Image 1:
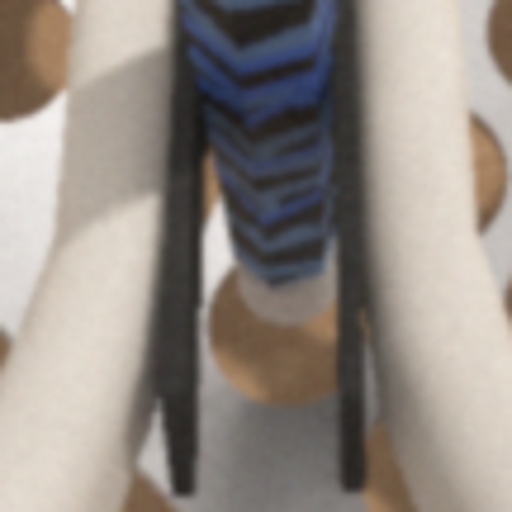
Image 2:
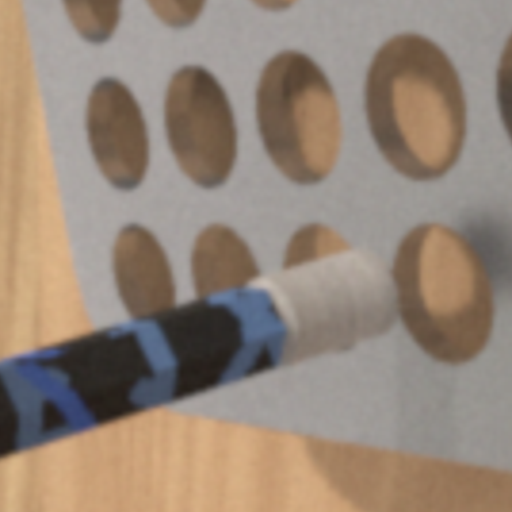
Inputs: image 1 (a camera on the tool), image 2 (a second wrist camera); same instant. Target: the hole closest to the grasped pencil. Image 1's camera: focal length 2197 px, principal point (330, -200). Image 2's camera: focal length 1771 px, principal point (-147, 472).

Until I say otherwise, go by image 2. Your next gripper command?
Move the grasped pencil 2.0 mm down in the image. Then slide it straight in.
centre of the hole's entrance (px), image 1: (288, 323)
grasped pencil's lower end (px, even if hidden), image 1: (289, 276)
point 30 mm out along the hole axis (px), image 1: (274, 216)
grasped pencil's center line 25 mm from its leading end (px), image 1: (278, 182)
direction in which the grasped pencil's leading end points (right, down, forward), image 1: [0.01, 0.42, 0.91]
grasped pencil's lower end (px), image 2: (377, 289)
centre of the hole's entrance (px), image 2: (441, 294)
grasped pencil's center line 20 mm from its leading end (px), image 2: (171, 354)
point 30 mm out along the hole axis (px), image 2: (131, 394)
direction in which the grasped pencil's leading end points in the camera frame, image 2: [0.90, -0.29, 0.34]
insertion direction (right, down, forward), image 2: [0.90, -0.28, 0.34]
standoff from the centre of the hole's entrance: 5.1 mm
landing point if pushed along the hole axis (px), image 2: (426, 273)
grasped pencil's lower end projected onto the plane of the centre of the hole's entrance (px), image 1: (291, 292)
